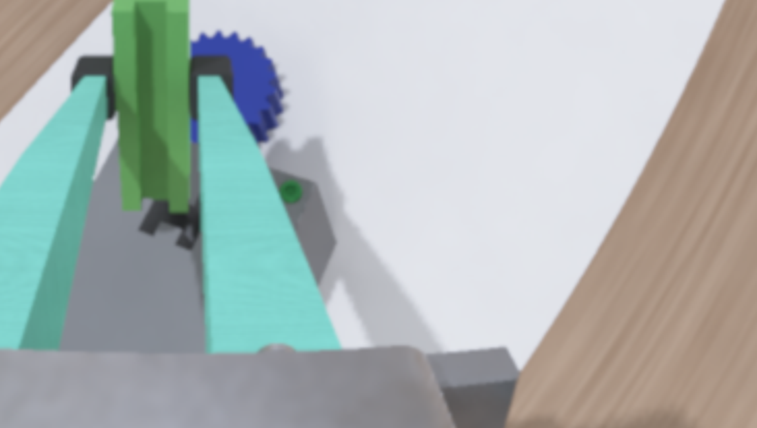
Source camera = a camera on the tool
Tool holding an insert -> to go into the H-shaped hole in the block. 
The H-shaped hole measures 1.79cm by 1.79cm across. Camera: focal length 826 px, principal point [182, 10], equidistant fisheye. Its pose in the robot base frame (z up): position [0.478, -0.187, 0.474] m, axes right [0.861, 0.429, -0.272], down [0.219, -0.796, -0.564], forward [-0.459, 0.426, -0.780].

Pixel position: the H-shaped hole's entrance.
[177, 213]

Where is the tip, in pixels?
[157, 190]

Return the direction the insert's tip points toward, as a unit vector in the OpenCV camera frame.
[0.00, 0.88, 0.47]

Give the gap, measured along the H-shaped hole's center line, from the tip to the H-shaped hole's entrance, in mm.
16.7 mm

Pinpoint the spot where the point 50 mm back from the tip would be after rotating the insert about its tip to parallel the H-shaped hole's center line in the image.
[90, 103]

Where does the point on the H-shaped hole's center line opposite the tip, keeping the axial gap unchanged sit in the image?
[160, 191]

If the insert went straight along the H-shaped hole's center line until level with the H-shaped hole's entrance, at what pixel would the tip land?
[174, 212]

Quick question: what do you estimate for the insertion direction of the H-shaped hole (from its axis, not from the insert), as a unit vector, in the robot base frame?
[0.00, 0.00, -1.00]

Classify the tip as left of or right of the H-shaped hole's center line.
Left

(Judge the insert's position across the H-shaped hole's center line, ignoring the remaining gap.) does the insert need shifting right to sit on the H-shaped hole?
yes

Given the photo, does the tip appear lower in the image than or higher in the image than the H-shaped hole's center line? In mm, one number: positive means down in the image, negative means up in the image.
-0.6

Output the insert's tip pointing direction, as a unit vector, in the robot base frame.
[-0.02, -0.50, -0.87]

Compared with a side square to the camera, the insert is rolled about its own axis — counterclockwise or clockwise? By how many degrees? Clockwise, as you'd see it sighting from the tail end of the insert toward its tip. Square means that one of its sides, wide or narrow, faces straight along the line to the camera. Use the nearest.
Clockwise, 4°

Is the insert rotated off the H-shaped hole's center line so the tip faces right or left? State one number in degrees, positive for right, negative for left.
-14

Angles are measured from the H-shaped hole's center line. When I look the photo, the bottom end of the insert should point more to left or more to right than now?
right

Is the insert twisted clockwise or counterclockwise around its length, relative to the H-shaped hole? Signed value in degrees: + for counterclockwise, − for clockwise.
+28

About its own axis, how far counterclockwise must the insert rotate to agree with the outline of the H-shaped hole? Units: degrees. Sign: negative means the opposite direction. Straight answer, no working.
-28

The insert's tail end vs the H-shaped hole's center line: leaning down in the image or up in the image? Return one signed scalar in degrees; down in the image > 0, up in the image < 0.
-26

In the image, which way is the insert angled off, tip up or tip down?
Tip down

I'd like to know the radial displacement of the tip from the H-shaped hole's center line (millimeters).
1.1 mm
